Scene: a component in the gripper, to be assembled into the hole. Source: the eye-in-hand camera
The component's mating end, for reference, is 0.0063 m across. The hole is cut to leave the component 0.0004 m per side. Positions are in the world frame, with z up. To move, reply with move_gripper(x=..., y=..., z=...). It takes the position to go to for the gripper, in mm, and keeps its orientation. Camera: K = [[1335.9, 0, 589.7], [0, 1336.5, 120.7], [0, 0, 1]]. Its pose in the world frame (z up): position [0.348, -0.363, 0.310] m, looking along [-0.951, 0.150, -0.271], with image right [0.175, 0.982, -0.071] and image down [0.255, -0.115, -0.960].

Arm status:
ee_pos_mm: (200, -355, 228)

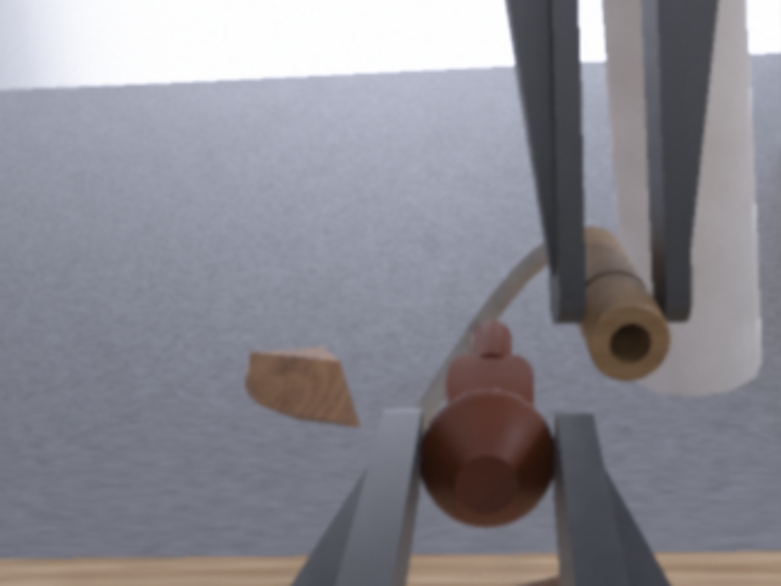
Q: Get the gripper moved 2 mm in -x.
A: move_gripper(x=198, y=-355, z=228)
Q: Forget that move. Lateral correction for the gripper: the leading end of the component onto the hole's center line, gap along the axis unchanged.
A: move_gripper(x=200, y=-332, z=222)
